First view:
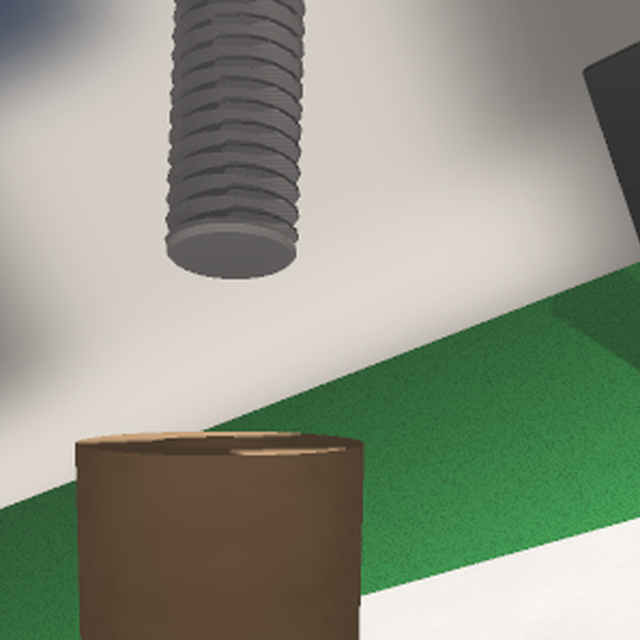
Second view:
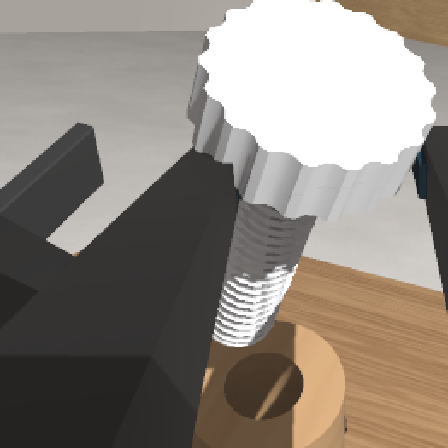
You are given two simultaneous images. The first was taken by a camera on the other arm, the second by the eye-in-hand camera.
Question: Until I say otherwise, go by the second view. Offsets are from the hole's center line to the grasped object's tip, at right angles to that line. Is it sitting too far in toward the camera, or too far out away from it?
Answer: Too far out away from it
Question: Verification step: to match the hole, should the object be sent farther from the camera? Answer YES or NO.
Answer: NO
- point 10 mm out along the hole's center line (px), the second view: [261, 344]
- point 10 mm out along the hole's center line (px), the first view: [219, 333]
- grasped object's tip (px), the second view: [236, 314]
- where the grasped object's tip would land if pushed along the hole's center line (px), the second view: [242, 381]
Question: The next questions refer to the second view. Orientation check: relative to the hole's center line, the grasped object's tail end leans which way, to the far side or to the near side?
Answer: near side
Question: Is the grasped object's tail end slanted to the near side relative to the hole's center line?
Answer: yes
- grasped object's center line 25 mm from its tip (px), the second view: [269, 219]
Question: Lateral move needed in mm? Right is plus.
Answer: 4 mm
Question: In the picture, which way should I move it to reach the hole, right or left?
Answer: right
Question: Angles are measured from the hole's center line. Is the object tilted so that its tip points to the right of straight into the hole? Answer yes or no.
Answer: no
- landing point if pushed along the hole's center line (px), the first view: [230, 445]
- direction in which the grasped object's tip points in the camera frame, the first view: [-0.03, 0.99, -0.10]
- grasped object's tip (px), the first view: [231, 256]
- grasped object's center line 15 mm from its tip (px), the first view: [236, 94]
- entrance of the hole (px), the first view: [219, 441]
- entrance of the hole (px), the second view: [263, 384]
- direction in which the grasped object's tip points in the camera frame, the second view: [-0.27, 0.72, 0.64]
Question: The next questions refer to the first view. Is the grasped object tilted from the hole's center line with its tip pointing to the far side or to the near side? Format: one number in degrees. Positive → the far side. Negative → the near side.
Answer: -17.4
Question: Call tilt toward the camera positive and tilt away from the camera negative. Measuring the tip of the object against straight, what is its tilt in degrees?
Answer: +17.4°
